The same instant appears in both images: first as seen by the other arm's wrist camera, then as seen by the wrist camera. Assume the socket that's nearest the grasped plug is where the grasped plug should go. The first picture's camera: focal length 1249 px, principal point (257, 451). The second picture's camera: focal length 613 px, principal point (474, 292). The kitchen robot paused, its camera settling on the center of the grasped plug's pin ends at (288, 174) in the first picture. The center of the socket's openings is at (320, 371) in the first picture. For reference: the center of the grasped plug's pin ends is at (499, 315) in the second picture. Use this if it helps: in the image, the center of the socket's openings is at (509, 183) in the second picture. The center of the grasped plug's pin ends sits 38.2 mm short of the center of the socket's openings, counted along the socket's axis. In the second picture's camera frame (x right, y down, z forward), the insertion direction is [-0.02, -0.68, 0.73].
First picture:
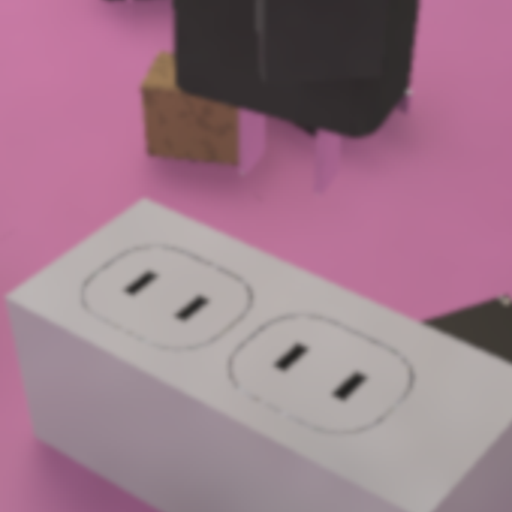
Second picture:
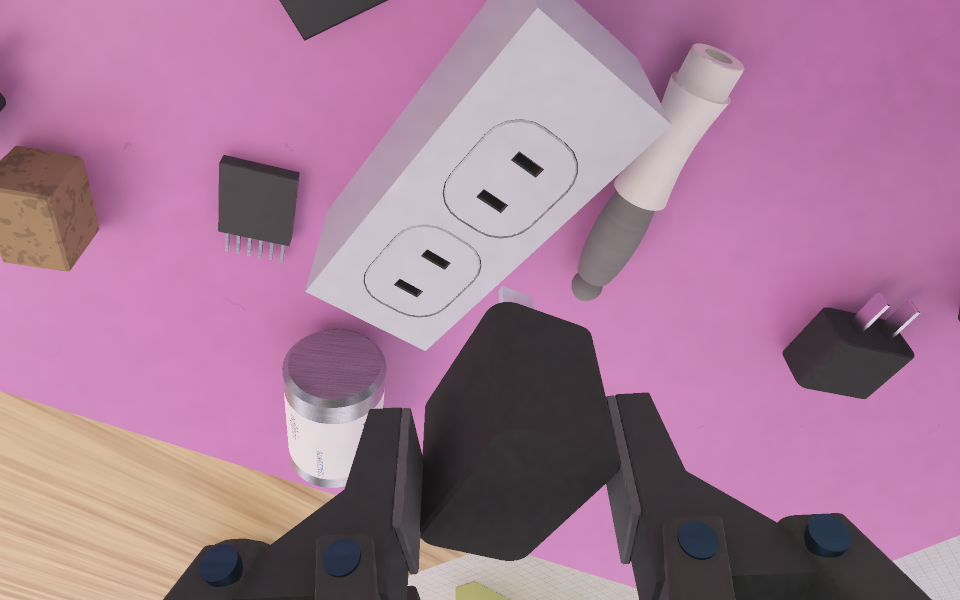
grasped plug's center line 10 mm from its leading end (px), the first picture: (290, 117)
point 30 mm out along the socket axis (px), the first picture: (323, 231)
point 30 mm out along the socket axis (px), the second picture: (518, 266)
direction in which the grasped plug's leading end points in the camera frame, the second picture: [-0.02, -0.65, 0.76]
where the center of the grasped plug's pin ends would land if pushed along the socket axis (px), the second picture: (492, 202)
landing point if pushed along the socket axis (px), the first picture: (288, 357)

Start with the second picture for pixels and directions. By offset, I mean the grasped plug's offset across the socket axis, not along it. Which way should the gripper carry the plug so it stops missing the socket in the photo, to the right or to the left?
It should carry it to the right.

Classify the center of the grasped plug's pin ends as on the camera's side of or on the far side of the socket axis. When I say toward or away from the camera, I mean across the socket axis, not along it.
far side

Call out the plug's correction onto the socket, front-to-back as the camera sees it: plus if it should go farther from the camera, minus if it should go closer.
-5 mm

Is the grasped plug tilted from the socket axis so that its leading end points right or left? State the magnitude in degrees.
0 degrees

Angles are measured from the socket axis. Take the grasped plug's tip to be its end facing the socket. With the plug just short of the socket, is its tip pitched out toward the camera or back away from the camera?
Back away from the camera

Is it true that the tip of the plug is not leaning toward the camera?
Yes

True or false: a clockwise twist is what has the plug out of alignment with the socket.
False

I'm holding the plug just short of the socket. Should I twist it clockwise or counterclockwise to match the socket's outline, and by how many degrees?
Clockwise, 13 degrees.

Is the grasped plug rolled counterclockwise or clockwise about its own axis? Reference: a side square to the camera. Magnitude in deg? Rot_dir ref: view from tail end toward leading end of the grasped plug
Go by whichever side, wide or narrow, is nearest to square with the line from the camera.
30 degrees clockwise

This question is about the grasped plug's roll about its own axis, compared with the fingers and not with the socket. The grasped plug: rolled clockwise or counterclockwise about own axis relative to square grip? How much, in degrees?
30 degrees clockwise

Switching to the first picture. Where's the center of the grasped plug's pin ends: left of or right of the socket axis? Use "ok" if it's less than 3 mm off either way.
left
